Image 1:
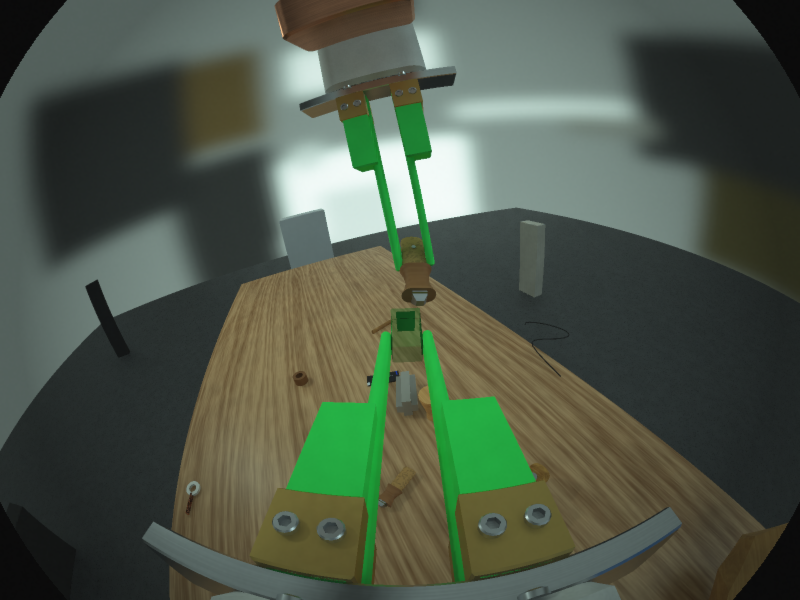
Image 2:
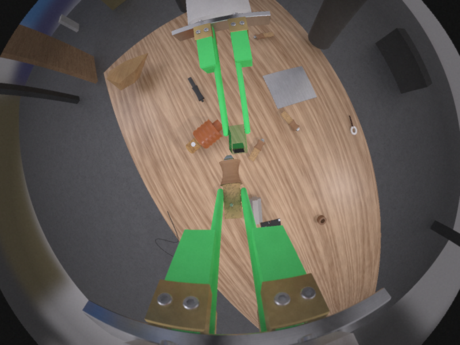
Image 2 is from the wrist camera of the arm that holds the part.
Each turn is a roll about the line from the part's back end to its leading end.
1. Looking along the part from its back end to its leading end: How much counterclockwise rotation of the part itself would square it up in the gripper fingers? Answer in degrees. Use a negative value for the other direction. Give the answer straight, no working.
-15
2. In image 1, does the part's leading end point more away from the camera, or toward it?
toward
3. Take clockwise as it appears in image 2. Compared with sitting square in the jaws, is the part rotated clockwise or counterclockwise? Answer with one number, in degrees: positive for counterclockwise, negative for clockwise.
15
